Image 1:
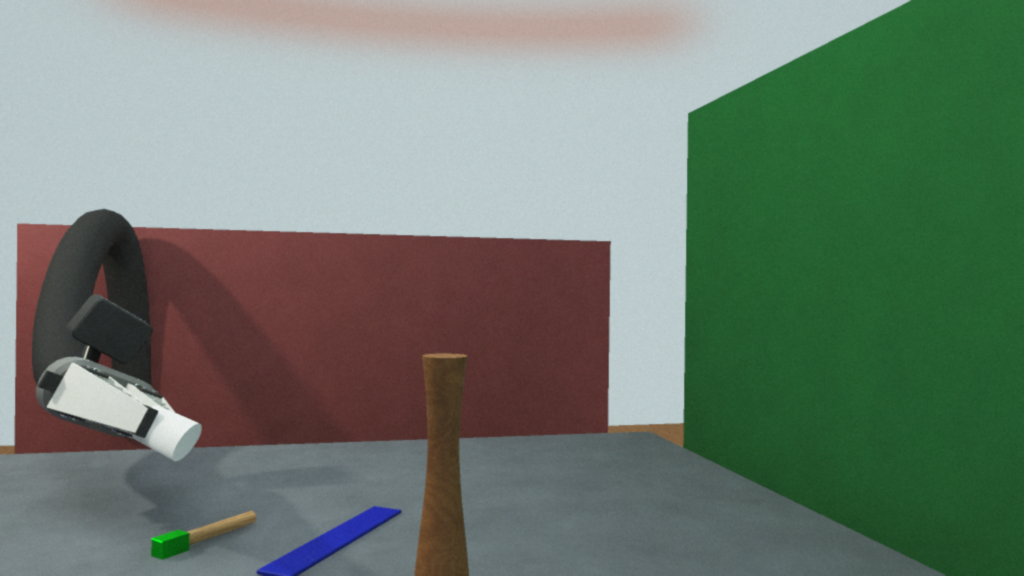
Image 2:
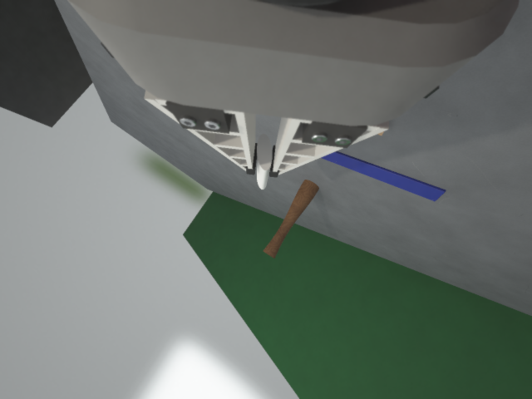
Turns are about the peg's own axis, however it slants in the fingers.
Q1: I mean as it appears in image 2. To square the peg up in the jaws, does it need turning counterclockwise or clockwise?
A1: Clockwise
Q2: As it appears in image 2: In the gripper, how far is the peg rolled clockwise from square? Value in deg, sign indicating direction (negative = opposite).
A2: -10
